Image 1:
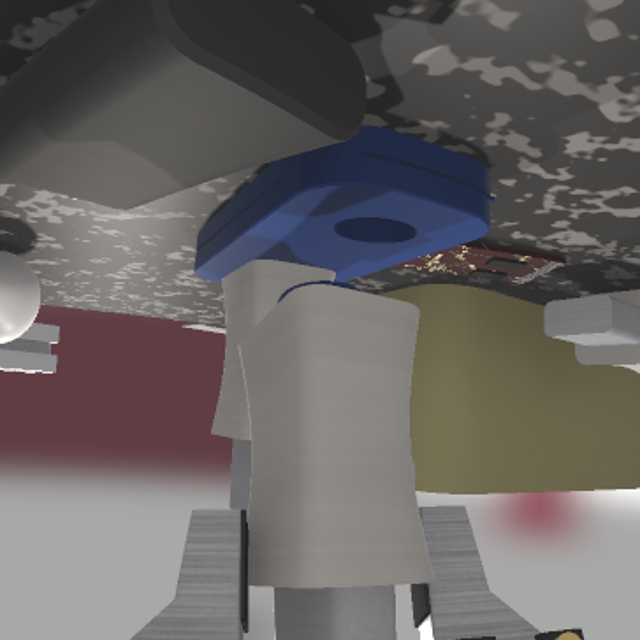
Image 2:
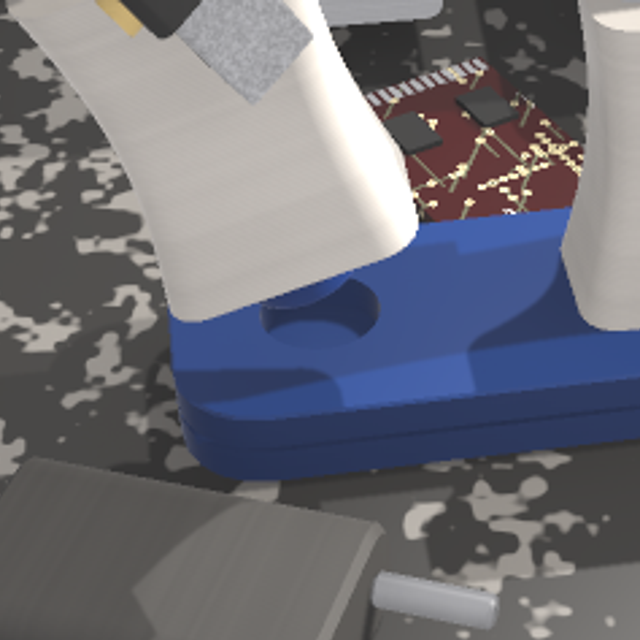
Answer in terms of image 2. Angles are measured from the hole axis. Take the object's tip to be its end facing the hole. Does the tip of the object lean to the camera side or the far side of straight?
It leans to the far side, by 3°.

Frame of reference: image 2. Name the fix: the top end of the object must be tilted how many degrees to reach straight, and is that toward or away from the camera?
3 degrees away from the camera

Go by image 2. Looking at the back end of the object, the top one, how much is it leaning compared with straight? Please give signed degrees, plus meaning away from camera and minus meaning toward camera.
-3°

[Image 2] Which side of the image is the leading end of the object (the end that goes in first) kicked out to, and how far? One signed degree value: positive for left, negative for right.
-15°

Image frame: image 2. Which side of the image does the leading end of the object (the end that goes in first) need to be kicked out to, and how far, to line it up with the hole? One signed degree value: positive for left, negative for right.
15°

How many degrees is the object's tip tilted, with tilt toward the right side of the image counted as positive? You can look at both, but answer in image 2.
15°

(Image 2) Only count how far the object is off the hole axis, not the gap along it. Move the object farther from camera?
Yes

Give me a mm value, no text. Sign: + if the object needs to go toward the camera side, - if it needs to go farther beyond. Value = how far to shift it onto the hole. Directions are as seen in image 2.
-11

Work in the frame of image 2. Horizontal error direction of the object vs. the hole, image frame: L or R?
L
